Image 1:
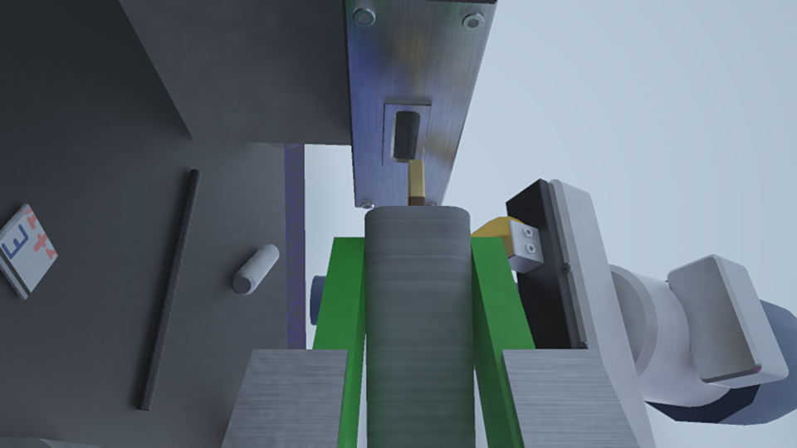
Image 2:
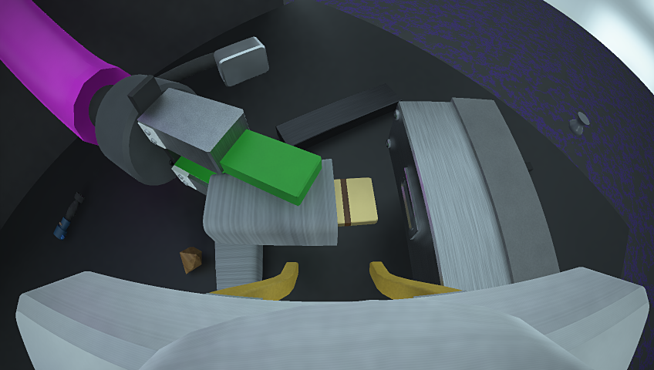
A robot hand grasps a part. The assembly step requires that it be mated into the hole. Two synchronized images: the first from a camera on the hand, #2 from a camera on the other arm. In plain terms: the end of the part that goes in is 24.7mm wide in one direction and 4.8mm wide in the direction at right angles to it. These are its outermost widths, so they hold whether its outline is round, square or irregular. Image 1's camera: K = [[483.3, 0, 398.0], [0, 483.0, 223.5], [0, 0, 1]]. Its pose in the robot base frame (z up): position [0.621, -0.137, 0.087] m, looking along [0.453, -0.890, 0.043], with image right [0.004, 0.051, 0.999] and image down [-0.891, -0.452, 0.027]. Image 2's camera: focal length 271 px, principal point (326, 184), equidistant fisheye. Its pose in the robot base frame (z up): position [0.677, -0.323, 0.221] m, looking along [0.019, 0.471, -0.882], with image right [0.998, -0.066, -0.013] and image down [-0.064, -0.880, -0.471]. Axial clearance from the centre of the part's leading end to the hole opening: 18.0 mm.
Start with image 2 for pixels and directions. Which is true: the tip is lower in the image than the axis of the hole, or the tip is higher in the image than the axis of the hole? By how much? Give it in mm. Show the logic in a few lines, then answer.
Tip at (373, 199), hole at (407, 203)
Gap along the axis ≈ 18.0 mm
Pushed straight in, it lands at (407, 197)
Its miss has a component of 6.4 px toward the top of the picture
Scale that way ≈ 1.94 px/mm
Offset = 6.4 / 1.94 = 3.3 mm
So: 3.3 mm higher
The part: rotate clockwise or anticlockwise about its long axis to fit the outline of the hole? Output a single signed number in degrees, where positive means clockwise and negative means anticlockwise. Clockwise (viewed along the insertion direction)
+3
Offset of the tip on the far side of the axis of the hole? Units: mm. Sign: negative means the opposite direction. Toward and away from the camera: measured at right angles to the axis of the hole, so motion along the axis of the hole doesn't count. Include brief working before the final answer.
Image 2: tip at (373, 199), hole at (407, 203)
Image 1: tip at (414, 180), hole at (404, 138)
Let g be the gap along the axis, d the offset away from image 2's camera, and s the offset downward in image 2
s ≈ -3.3 mm
In image 2 it looks 16.6 mm out along the axis: 0.95 g + 0.31 d = 16.6
In image 1 it looks 3.2 mm across the axis (right is positive): -0.89 d - 0.46 s = 3.2
Solving: g = 18.1 mm, d = -1.9 mm
So: -1.9
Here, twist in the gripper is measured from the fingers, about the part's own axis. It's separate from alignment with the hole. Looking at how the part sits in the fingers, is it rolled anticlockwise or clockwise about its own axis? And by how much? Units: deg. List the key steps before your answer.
Across its tip, its midline runs from (370, 179) to (377, 221)
Square in the fingers, that would run from (370, 179) to (377, 221)
So it's rolled about 0°
So: 0 degrees
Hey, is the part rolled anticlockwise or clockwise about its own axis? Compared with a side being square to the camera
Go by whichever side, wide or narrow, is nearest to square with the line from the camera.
anticlockwise
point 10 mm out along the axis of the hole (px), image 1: (404, 163)
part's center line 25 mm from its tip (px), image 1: (416, 252)
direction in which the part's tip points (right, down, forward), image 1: [0.00, -0.89, 0.45]
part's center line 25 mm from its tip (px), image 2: (324, 203)
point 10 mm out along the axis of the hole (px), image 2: (388, 205)
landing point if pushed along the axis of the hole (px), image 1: (414, 135)
